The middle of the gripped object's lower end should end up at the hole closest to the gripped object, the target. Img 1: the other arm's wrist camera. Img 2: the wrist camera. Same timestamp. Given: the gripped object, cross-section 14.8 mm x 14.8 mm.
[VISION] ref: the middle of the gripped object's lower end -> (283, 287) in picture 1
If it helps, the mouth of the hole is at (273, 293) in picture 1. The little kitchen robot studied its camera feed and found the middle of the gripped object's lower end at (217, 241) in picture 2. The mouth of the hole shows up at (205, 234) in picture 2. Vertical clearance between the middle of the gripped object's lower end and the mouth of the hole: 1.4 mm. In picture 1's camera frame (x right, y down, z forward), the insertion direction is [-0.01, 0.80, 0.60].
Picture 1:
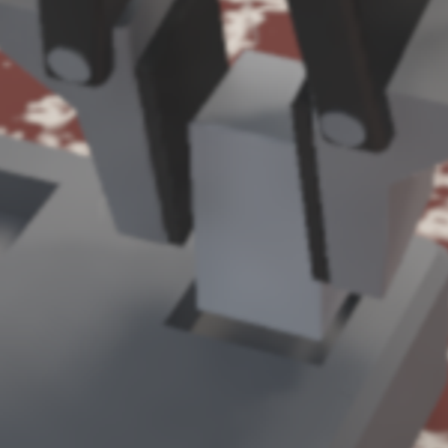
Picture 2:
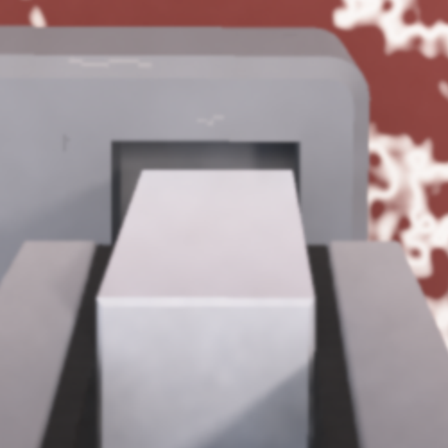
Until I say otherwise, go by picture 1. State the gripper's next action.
It's lined up and straight, so push it straight in.
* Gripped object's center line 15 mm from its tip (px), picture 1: (282, 182)
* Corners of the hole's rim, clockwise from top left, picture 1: (229, 225), (381, 263), (321, 366), (162, 325)
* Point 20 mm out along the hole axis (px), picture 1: (271, 153)
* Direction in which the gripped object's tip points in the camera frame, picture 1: [-0.01, 0.80, 0.60]
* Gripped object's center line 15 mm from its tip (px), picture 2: (211, 319)
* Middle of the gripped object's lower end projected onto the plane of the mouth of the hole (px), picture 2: (217, 235)
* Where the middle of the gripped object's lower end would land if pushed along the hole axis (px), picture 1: (283, 297)
